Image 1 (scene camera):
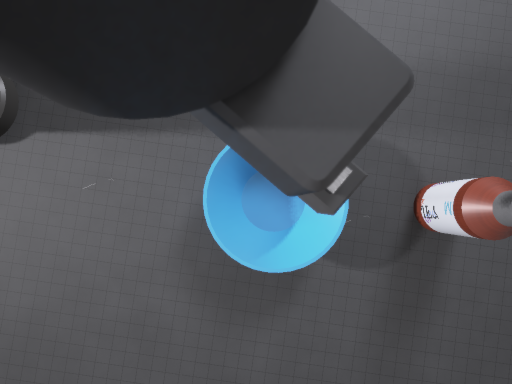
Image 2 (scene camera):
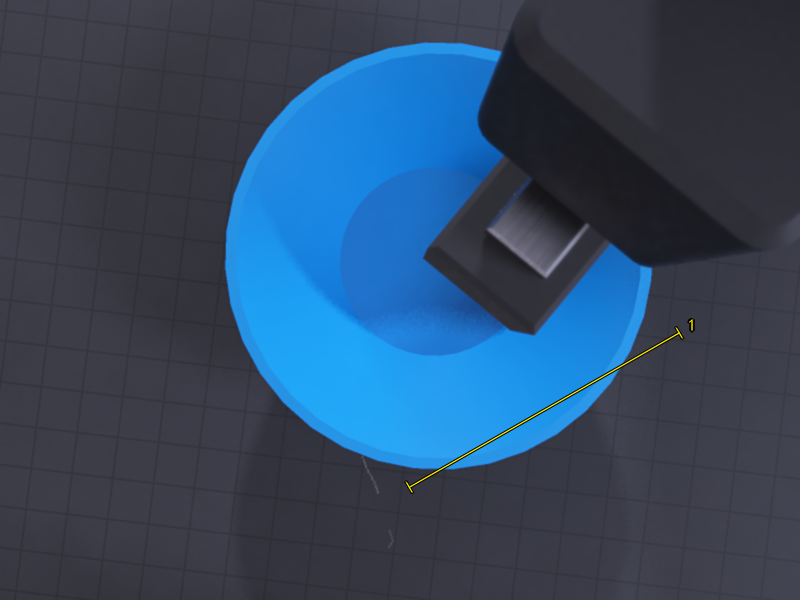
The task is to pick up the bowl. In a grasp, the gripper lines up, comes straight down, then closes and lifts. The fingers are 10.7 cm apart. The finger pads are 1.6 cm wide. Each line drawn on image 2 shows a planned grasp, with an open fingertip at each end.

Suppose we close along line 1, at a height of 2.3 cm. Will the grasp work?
No.
